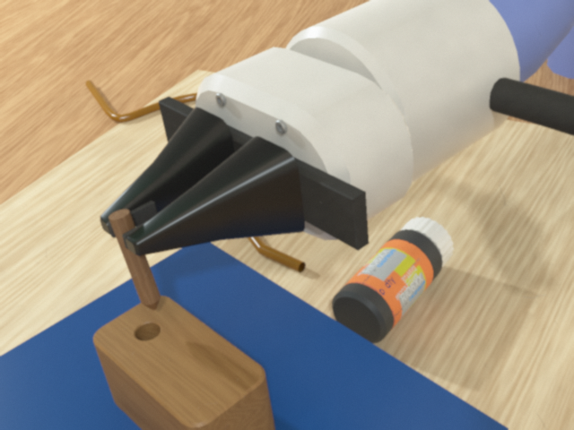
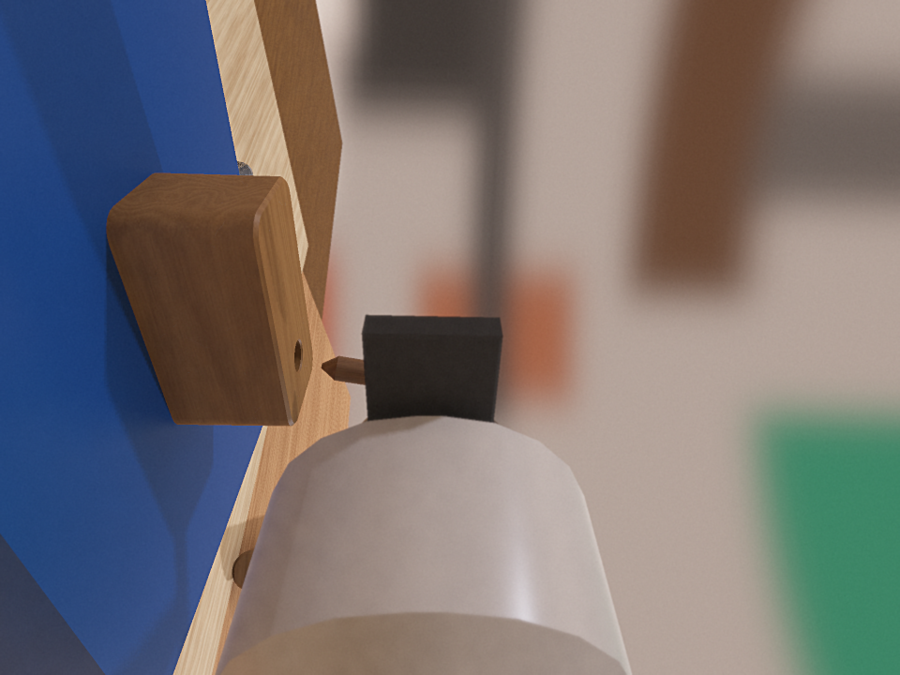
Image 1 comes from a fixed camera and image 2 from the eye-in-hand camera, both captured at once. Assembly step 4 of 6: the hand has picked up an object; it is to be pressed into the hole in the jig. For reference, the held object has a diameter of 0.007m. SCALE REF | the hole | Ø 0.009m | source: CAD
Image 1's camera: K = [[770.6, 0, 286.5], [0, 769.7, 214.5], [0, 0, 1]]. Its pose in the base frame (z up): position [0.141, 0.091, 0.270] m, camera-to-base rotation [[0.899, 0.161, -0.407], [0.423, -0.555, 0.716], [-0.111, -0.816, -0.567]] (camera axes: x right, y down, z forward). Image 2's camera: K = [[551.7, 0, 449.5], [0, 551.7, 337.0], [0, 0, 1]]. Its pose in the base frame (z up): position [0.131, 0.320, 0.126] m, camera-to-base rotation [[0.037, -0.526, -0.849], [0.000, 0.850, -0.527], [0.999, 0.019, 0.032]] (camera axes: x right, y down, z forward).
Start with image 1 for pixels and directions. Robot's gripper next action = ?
Tilt the object's back end 4° right and 10° toward the camera, pivoting on its tip. Move the object 4.3 mm left and 1.6 mm toward the camera. Then guide it straight in.
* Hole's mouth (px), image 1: [147, 330]
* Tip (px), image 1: [154, 309]
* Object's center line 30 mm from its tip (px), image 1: [126, 235]
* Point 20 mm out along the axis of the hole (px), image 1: [135, 287]
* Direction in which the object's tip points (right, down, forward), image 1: [0.23, 0.87, 0.44]
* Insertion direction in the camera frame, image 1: [0.11, 0.82, 0.57]
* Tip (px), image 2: [321, 365]
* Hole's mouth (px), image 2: [298, 356]
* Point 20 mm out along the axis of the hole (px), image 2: [369, 357]
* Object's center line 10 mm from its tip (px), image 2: [357, 371]
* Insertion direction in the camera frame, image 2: [-1.00, -0.02, -0.03]
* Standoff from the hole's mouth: 7.3 mm
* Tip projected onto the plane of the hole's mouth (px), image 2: [295, 365]
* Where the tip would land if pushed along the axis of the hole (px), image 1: [158, 324]
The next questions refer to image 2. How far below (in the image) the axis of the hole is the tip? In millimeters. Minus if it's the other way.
2.6
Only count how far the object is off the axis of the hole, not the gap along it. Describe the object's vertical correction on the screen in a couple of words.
Move it up
